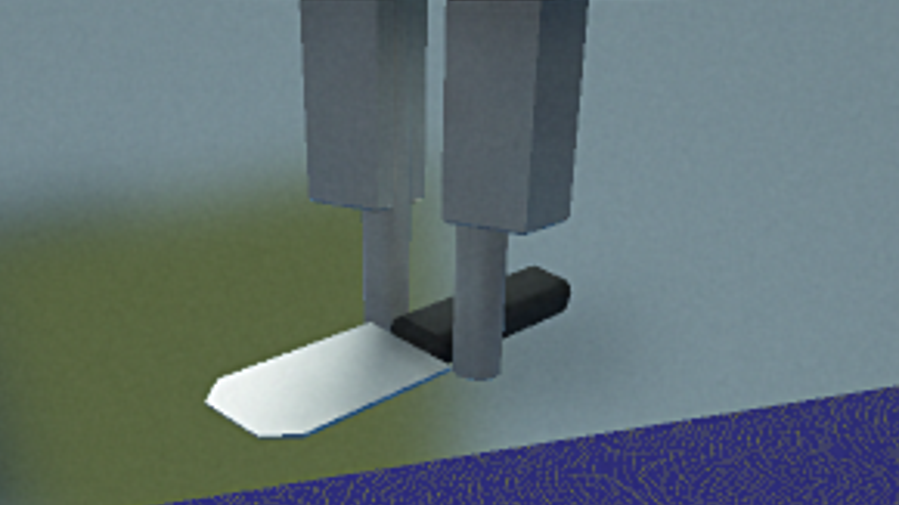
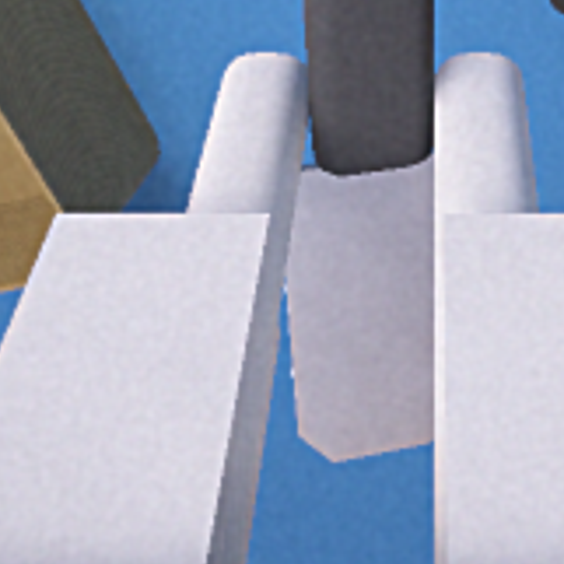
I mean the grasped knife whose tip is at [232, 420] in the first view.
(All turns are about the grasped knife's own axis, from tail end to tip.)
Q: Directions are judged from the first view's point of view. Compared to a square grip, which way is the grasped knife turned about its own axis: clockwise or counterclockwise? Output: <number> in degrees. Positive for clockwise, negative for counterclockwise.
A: 13
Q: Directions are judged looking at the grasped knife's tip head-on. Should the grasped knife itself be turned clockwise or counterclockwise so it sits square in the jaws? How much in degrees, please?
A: 13 deg counterclockwise
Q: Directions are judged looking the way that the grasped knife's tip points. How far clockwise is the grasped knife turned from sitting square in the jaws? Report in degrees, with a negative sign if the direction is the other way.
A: -13
